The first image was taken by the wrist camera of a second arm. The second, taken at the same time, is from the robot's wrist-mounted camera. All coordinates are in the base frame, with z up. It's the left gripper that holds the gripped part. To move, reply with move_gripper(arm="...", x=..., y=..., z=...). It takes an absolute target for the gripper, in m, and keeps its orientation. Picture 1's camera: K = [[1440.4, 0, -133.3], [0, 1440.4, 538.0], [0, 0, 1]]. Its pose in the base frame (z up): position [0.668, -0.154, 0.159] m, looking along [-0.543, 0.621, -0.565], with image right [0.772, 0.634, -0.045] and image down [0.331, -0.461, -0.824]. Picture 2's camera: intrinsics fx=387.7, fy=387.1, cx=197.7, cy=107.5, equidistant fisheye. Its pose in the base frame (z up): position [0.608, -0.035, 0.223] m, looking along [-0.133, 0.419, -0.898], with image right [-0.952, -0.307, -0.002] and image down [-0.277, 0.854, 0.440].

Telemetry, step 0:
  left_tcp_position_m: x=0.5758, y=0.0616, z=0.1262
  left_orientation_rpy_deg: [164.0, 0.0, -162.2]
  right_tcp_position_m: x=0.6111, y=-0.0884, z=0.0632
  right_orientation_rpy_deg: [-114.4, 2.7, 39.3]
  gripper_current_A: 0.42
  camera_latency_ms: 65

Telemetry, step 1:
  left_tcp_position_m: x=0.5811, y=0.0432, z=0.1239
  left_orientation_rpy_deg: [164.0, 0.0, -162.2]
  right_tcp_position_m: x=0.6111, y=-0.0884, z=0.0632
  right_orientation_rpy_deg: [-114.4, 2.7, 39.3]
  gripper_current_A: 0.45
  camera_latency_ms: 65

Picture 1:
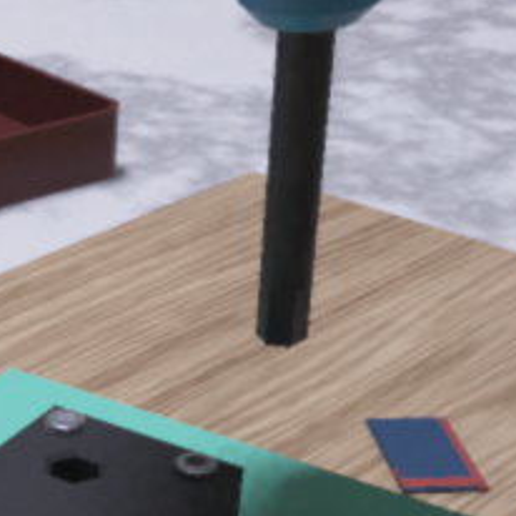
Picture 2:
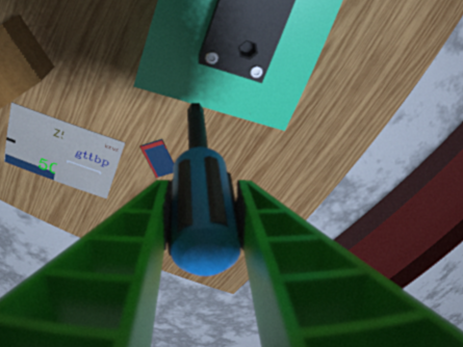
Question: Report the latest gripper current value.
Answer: 0.45 A

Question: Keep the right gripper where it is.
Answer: move_gripper(arm="right", x=0.6111, y=-0.0884, z=0.0632)

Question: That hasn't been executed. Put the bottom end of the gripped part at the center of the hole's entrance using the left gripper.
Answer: move_gripper(arm="left", x=0.5642, y=0.0102, z=0.1107)
